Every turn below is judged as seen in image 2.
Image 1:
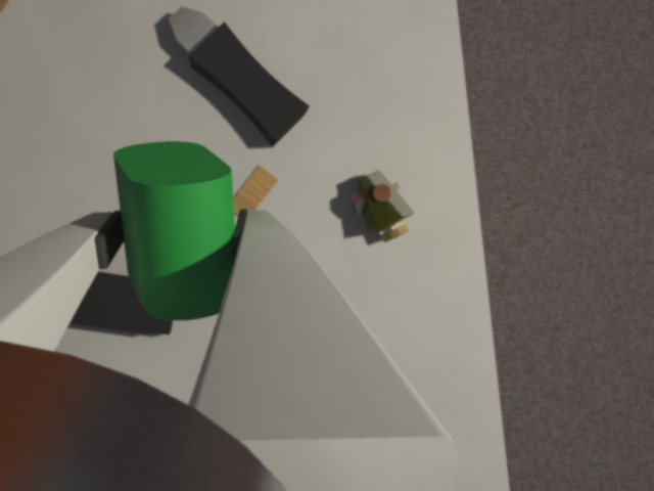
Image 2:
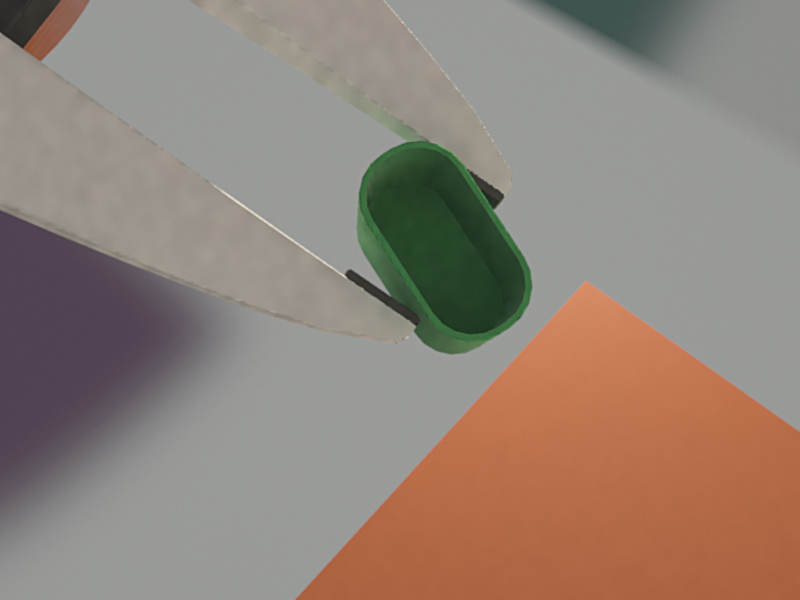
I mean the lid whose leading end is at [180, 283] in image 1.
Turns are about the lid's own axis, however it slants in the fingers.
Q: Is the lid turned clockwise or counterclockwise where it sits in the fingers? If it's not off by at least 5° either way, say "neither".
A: clockwise
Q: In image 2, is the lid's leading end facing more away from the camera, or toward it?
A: toward
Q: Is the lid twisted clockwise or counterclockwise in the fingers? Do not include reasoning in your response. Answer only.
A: clockwise
